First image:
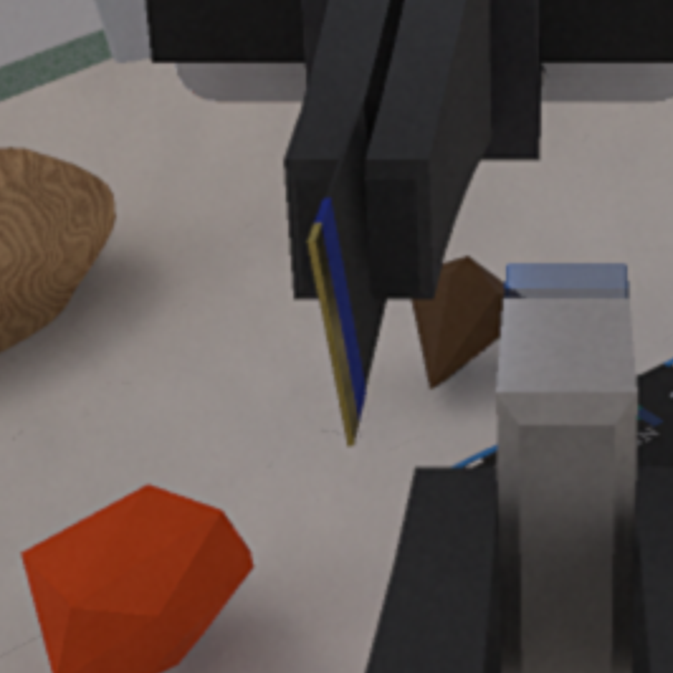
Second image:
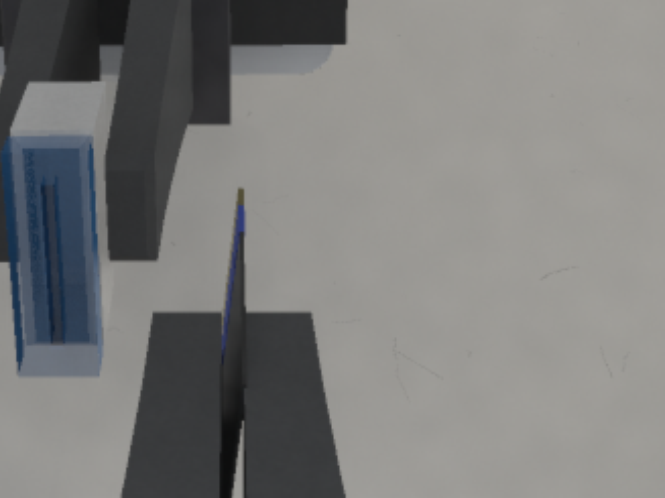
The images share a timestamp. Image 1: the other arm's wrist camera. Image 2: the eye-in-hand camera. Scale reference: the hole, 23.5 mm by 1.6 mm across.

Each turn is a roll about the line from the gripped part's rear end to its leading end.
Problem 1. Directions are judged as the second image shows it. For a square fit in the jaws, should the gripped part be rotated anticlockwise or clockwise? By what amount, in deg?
6.5° anticlockwise
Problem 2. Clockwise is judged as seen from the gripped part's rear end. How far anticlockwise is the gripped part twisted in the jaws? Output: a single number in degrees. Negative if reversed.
-6.5
